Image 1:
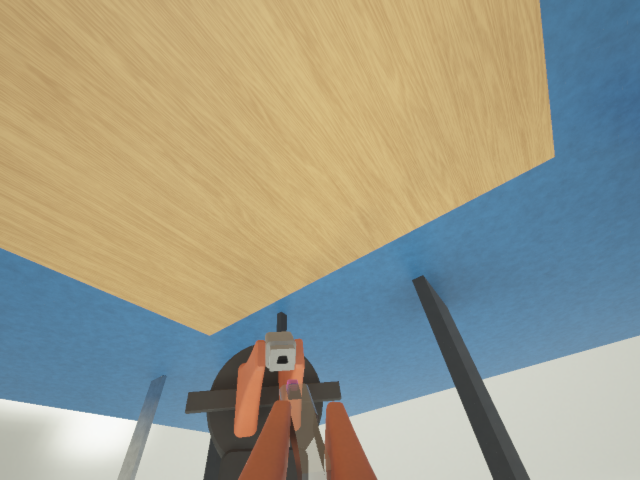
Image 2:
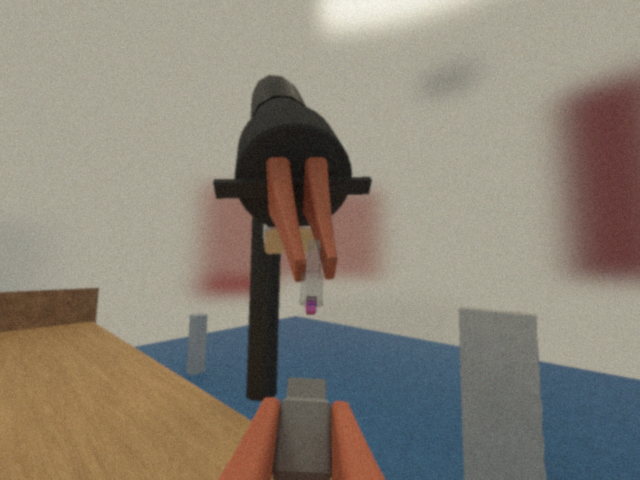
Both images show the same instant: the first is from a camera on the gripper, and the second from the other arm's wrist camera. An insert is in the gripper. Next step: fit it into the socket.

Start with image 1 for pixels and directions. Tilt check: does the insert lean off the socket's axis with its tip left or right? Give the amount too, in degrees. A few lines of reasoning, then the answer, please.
Tip at (292, 383)
30 mm back along its center line: (307, 444)
If it were straight, that would be at (308, 438)
The difference has a component of 2.9 px left
At about 4.08 px/mm, that's 2.9 / 4.08 = 0.7 mm
Its tail end leans asin(0.7 / 30) = 1° that way, so its tip points right
Final answer: right, 1°

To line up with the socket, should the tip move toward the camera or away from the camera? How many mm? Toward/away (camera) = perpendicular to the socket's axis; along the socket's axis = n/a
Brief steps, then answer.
Image 1: tip at (292, 383), socket at (282, 359)
Image 2: tip at (310, 313), socket at (306, 385)
Let g be the gap along the axis, d the offset away from image 1's camera, and s the offset to the right in image 1
s ≈ 1.2 mm
In image 1 it looks 8.6 mm out along the axis: 0.38 g + 0.93 d - 0.01 s = 8.6
In image 2 it looks 26.3 mm out along the axis: 0.92 g + 0.37 d - 0.13 s = 26.3
Solving: g = 30.0 mm, d = -3.0 mm
Final answer: away, 3.0 mm

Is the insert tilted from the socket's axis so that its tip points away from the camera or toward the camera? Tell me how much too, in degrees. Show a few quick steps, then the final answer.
Tip at (292, 383)
30 mm back along its center line: (307, 444)
If it were straight, that would be at (308, 438)
The difference has a component of 5.4 px away from the camera
At about 3.83 px/mm, that's 5.4 / 3.83 = 1.4 mm
Its tail end leans asin(1.4 / 30) = 3° that way, so its tip points toward the camera
Final answer: toward, 3°
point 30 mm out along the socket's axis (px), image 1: (291, 392)
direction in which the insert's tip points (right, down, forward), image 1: [-0.23, -0.01, 0.97]
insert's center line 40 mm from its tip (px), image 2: (313, 246)
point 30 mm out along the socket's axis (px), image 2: (310, 308)
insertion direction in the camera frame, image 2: [-0.02, 0.63, -0.78]
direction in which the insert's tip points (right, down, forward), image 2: [-0.01, 0.67, -0.75]
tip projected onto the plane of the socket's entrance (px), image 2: (306, 389)
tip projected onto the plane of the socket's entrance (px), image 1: (283, 353)

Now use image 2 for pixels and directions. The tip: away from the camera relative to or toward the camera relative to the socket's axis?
away

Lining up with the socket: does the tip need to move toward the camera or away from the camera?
toward
